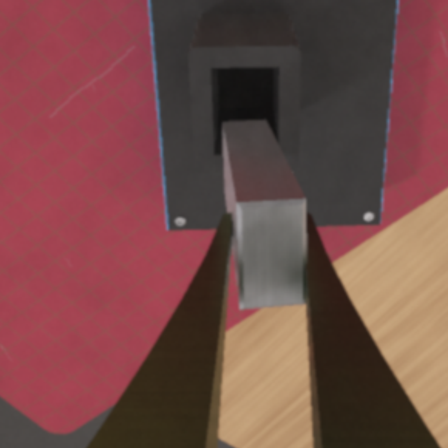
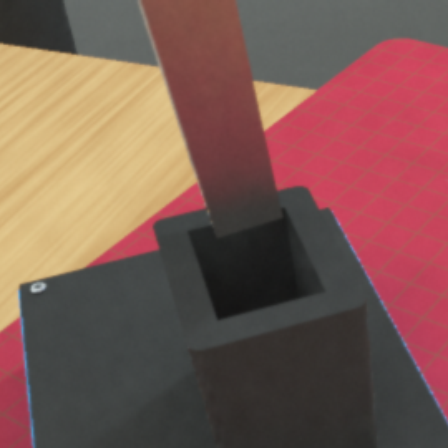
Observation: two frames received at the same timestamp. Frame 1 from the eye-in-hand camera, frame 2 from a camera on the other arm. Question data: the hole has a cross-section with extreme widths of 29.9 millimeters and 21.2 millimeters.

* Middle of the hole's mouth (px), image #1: (245, 112)
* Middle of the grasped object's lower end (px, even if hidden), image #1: (245, 155)
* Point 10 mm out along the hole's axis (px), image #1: (245, 124)
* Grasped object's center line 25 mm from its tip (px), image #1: (251, 180)
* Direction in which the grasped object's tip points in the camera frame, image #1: [-0.12, -0.20, 0.97]
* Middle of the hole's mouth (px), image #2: (253, 259)
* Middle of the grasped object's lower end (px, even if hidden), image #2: (236, 192)
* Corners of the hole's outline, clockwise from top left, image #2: (187, 230), (284, 206), (325, 291), (217, 320)
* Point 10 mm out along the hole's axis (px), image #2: (245, 218)
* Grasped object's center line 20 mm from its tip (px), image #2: (214, 113)
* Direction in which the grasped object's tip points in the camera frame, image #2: [0.07, 0.52, 0.85]
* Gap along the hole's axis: 9 mm
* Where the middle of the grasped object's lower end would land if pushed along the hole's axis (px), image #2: (243, 229)
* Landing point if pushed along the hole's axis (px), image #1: (244, 142)
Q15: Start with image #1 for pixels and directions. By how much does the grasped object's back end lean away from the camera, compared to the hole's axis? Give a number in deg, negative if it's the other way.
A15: -11
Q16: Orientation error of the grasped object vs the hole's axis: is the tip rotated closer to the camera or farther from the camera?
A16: Farther
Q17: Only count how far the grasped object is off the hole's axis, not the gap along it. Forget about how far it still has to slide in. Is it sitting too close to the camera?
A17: No
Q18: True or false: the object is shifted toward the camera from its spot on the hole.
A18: False
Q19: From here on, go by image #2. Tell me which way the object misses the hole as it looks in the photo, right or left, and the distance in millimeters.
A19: Left, 1 millimeter
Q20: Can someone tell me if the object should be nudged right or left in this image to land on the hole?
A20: It should be nudged right.
